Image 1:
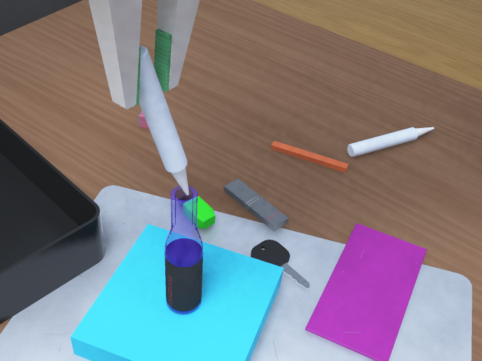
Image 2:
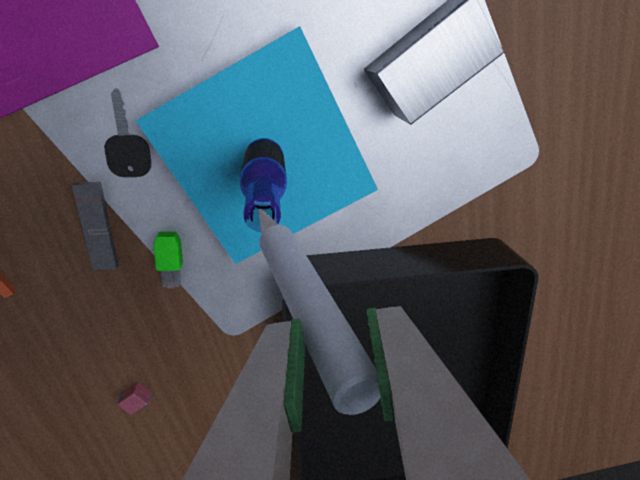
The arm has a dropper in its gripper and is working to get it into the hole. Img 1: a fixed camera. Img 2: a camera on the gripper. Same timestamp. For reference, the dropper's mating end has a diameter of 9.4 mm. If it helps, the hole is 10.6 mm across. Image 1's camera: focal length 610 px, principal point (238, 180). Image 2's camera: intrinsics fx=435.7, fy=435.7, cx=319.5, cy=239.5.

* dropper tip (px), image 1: (187, 194)
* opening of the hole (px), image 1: (184, 194)
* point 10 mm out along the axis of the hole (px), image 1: (184, 181)
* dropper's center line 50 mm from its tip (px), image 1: (163, 131)
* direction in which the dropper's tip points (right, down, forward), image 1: [0.19, 0.67, 0.72]
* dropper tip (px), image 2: (260, 211)
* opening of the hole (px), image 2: (262, 215)
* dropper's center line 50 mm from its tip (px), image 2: (296, 277)
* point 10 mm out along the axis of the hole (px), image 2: (261, 224)
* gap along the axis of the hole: 1.6 mm
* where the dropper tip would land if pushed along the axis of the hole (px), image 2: (260, 209)
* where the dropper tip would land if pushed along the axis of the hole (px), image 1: (187, 196)

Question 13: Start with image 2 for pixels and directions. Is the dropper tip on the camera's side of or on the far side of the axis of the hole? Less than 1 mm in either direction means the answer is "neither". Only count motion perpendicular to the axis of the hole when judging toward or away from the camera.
camera's side

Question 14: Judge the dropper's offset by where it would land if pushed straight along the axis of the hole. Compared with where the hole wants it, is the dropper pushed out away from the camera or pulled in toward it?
Pulled in

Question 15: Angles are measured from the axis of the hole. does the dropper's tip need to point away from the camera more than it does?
yes

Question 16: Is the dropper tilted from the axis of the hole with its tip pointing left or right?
left

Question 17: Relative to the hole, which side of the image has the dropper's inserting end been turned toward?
Left

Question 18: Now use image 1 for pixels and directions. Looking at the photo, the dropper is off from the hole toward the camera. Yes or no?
Yes

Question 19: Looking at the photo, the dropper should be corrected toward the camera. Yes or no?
No
